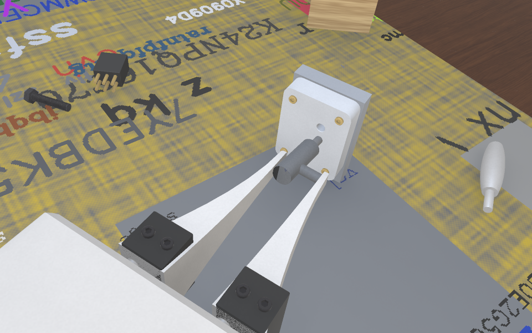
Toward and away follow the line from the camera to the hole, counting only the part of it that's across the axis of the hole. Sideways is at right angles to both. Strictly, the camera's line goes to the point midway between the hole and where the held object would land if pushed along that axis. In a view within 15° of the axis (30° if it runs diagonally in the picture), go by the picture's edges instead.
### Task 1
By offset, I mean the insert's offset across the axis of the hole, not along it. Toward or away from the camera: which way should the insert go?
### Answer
Toward the camera

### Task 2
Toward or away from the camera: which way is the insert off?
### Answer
Away from the camera

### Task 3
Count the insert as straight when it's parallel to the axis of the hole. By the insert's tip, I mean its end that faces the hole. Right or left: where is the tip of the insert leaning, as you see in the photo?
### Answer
right

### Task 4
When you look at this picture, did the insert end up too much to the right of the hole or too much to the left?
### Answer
right

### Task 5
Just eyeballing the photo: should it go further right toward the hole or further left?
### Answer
It should go further left.

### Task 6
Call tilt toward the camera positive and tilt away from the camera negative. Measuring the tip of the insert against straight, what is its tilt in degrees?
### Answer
-6°

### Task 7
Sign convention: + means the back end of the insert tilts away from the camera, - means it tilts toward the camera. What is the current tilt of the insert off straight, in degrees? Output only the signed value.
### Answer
-6
